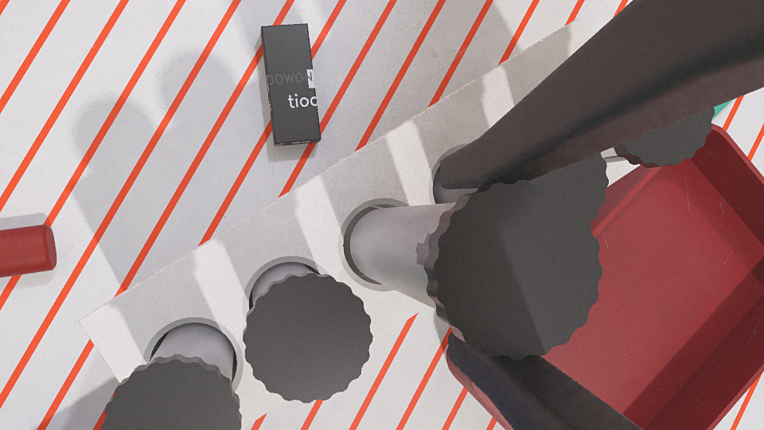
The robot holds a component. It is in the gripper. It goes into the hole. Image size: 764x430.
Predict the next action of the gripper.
It's lined up and straight, so push it straight in.

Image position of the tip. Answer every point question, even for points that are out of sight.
(385, 244)

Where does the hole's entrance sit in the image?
(384, 244)

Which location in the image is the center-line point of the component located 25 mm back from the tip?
(403, 248)

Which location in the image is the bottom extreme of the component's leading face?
(385, 277)

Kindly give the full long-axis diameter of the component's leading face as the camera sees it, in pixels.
66 px

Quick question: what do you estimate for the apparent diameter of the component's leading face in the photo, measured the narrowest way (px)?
64 px

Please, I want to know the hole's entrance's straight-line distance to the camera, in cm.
22.4 cm

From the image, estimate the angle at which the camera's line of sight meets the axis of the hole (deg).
12°

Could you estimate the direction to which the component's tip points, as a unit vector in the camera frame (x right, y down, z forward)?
[-0.20, 0.01, 0.98]

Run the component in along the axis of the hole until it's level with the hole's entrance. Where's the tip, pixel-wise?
(385, 244)

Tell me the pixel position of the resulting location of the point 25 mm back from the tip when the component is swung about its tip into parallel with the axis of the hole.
(403, 248)
